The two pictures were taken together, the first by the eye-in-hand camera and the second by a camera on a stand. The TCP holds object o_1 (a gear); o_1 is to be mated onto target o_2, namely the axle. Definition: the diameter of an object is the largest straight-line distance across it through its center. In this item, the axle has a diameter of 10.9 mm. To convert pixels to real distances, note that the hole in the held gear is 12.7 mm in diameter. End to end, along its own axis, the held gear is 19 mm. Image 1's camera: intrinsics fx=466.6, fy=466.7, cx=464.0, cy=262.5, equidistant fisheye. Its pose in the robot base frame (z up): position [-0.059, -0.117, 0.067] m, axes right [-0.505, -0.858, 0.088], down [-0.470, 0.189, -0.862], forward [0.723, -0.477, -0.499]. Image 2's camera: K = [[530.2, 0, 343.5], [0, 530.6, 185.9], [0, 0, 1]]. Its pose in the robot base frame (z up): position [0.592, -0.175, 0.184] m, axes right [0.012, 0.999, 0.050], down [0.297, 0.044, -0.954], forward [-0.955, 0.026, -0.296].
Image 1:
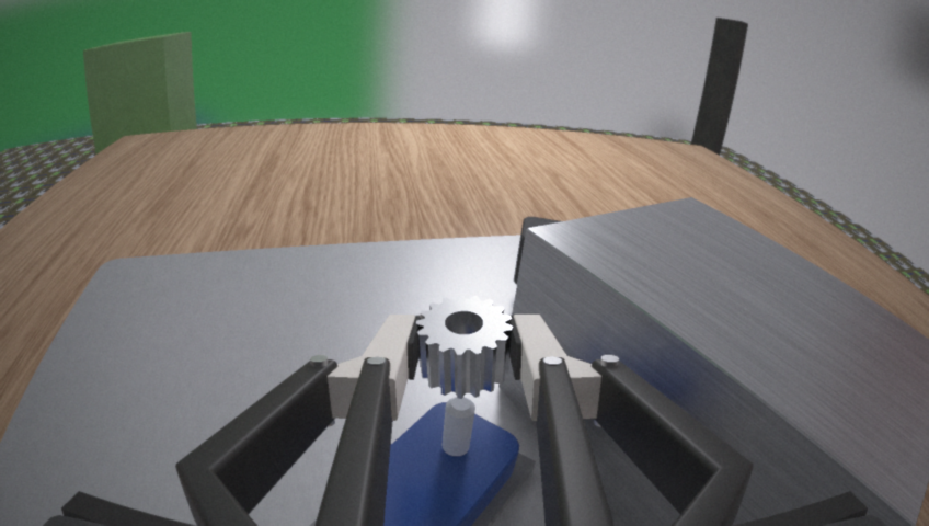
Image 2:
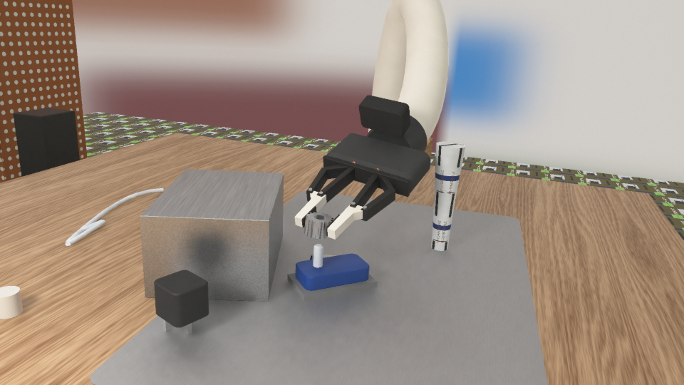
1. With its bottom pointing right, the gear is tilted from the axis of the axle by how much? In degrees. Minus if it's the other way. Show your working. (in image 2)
Bottom at (317, 233)
10 mm back along its center line: (318, 225)
If it were straight, that would be at (318, 224)
The difference has a component of 0.7 px right
At about 0.9 px/mm, that's 0.7 / 0.9 = 0.8 mm
Its rear end leans asin(0.8 / 10) = 5° that way, so its bottom points left
Answer: -5
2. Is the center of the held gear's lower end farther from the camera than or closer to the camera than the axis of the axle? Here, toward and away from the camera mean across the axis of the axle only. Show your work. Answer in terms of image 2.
Image 2: bottom at (317, 233), axle at (318, 245)
Image 1: bottom at (464, 366), axle at (461, 403)
Let g be the gap along the axis, d the offset away from image 2's camera, and s the offset to the right in image 2
s ≈ -1.6 mm
In image 2 it looks 13.1 mm out along the axis: 0.92 g + 0.4 d = 13.1
In image 1 it looks 13.1 mm out along the axis: 0.68 g - 0.59 d - 0.44 s = 13.1
Solving: g = 15.6 mm, d = -3.1 mm
Answer: closer
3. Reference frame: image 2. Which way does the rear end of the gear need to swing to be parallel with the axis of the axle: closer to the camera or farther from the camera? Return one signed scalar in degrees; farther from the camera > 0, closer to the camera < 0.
+2
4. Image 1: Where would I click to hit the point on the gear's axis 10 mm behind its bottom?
(464, 344)
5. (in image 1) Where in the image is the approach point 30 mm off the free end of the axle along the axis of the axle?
(468, 340)
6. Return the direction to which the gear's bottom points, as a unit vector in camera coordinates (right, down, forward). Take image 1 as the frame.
[0.00, 0.86, 0.51]
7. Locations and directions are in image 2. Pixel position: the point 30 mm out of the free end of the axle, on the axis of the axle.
(319, 220)
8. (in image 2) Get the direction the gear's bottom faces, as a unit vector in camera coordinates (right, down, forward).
[-0.13, 0.94, 0.32]
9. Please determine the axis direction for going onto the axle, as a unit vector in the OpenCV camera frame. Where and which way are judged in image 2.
[-0.05, 0.95, 0.30]
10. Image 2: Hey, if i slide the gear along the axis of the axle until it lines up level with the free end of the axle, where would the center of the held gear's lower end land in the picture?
(317, 246)
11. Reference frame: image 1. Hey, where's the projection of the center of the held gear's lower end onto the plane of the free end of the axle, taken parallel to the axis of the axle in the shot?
(460, 396)
